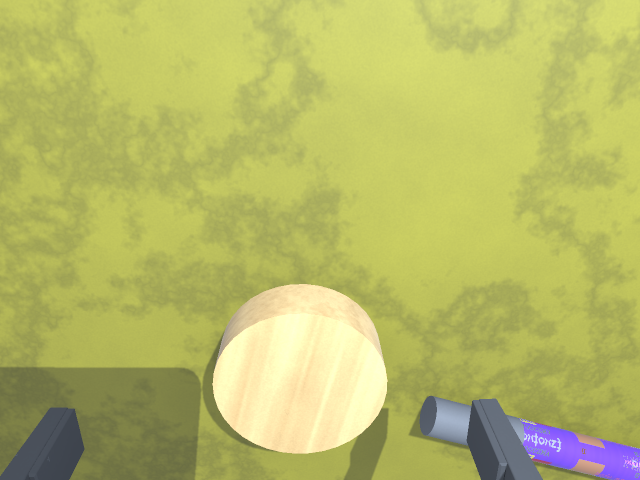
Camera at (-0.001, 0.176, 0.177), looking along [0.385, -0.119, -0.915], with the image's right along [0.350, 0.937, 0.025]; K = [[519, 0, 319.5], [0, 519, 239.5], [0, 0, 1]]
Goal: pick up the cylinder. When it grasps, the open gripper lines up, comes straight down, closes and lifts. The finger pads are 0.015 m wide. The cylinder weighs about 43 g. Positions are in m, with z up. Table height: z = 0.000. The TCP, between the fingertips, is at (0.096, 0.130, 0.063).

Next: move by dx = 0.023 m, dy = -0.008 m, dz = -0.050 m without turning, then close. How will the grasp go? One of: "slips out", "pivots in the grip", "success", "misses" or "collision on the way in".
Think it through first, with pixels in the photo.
Open fingertips: (144, 380) and (426, 375)
Their height above the table: 0.013 m
Way in: clear.
The fingers overlap it by 0.009 m from their tips.
Width at the pads: 0.064 m
Once gripped, the pads press on it head-on.
Weight: about 43 g
Center of mass: (300, 370), 0.002 m horizontally from the middle of where it's gripped
The pads can hold that.
Answer: success

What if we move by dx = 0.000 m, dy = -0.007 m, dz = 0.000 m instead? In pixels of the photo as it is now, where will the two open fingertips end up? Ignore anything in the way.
(59, 435) and (446, 426)

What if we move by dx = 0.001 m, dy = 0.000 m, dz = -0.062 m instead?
(143, 313) and (424, 308)

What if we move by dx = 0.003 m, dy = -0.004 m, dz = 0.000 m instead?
(72, 440) and (456, 432)

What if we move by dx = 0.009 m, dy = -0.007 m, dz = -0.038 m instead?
(117, 373) and (424, 367)
